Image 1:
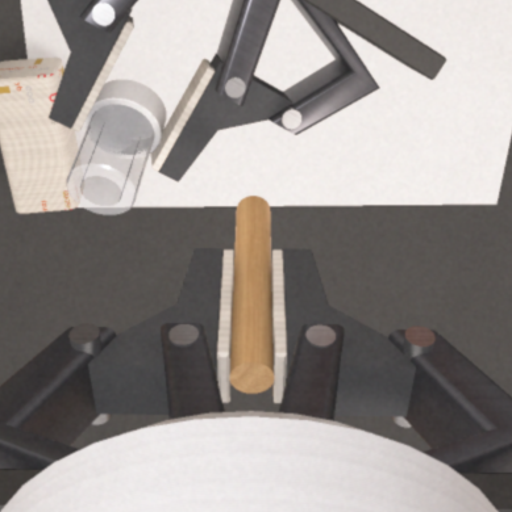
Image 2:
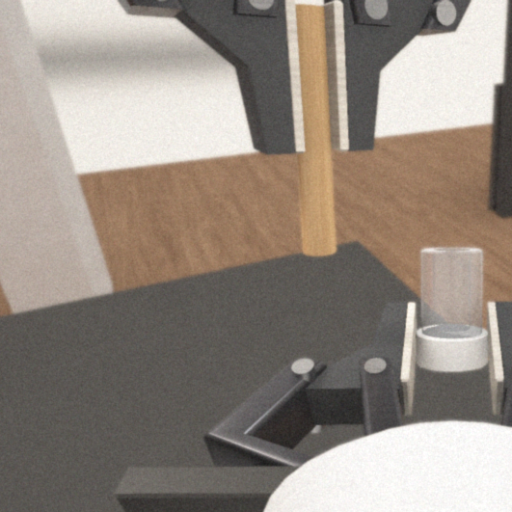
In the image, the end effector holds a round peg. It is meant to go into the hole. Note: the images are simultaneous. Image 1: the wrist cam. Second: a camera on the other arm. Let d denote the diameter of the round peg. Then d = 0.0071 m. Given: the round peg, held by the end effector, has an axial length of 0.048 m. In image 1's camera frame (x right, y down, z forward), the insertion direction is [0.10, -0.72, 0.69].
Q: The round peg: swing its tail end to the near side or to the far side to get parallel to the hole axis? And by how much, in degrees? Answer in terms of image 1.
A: 12° to the far side
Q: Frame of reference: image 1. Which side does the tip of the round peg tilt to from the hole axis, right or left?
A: left
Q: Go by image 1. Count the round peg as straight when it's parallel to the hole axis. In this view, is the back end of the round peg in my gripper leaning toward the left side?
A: No
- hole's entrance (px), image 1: (100, 191)
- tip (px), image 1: (253, 209)
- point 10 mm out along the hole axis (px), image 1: (89, 224)
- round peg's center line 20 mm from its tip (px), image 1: (252, 268)
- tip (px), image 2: (319, 251)
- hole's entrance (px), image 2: (451, 249)
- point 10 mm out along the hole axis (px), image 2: (451, 208)
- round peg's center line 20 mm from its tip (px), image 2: (314, 157)
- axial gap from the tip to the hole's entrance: 0.9 mm
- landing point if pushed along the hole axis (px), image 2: (319, 255)
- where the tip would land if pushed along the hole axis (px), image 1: (253, 206)
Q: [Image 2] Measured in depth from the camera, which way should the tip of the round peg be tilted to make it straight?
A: Toward the camera
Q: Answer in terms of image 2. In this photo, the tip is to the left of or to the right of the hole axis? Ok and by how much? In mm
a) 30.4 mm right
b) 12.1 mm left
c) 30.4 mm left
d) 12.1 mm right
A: c
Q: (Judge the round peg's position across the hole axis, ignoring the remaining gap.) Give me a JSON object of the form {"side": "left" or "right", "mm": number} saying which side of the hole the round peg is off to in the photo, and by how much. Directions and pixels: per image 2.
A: {"side": "left", "mm": 30.4}
